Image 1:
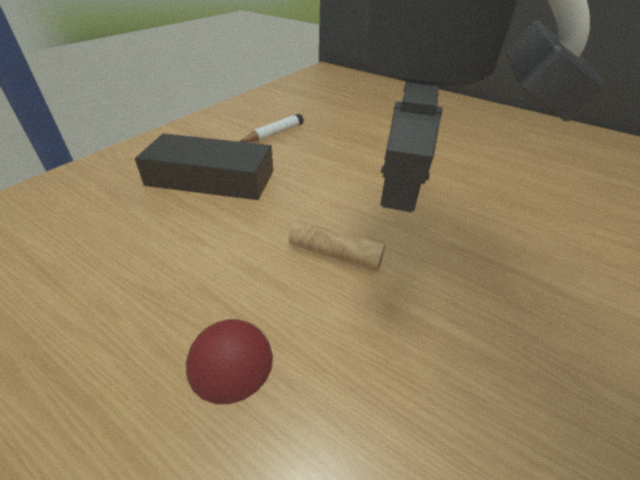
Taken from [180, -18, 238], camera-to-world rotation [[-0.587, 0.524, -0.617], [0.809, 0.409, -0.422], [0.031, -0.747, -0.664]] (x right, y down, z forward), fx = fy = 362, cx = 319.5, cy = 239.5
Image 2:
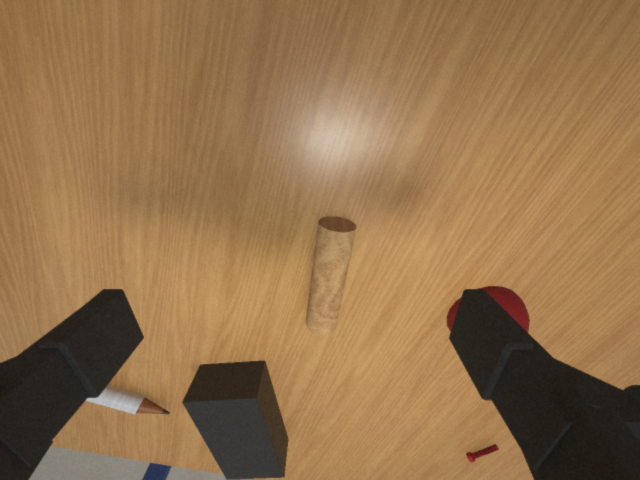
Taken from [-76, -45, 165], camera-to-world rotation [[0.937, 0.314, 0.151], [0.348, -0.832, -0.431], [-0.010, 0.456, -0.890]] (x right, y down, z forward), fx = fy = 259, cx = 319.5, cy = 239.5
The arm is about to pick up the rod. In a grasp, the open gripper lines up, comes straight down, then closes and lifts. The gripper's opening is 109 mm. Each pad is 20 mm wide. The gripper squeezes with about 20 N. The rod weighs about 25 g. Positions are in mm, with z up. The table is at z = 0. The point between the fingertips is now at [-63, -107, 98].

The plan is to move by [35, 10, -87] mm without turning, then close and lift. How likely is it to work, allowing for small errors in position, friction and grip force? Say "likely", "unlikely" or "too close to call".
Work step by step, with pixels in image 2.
Open fingertips: [279, 221] and [448, 221]
Their height above the table: 11 mm
Way in: clear.
The fingers overlap it by 14 mm from their tips.
Width at the pads: 25 mm
Once gripped, the pads press on it about 10° from head-on.
Weight: about 25 g
Center of mass: [328, 278], 41 mm horizontally from the middle of where it's gripped
The pads can hold that.
Answer: likely

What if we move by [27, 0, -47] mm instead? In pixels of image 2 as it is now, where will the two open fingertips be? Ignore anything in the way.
[248, 264] and [459, 264]

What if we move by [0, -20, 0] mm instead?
[133, 351] and [424, 352]
